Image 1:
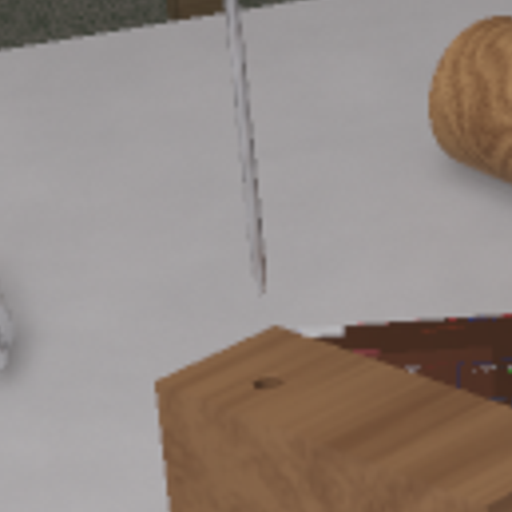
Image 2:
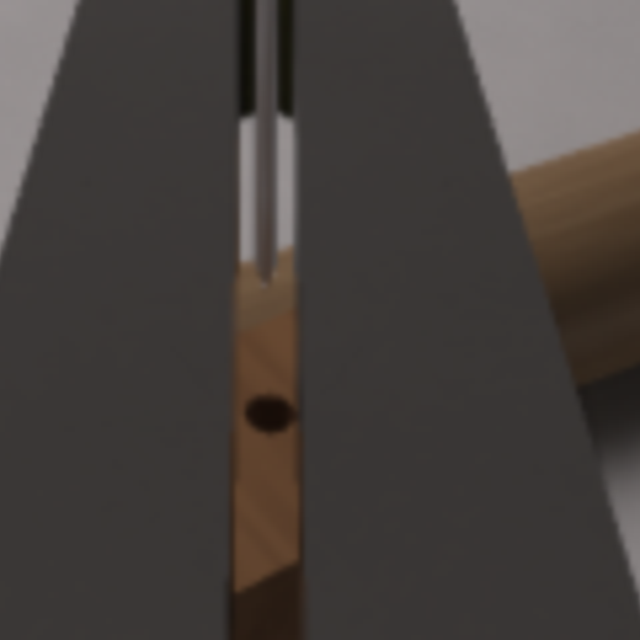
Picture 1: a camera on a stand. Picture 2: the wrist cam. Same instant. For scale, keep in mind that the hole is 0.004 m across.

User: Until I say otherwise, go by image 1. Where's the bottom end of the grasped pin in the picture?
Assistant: (261, 294)
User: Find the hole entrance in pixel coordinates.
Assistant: (268, 382)
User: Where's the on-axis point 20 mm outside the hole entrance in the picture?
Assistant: (254, 245)
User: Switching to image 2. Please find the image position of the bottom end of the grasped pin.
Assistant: (265, 288)
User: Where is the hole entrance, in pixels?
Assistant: (271, 413)
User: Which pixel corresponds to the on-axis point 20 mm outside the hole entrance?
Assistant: (271, 216)
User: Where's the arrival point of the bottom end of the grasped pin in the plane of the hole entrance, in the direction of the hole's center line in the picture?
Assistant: (265, 415)
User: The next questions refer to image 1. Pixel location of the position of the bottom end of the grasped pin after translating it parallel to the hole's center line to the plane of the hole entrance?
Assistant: (270, 383)
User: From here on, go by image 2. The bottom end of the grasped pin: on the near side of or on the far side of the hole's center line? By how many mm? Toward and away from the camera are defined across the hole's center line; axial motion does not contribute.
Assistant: 0 mm
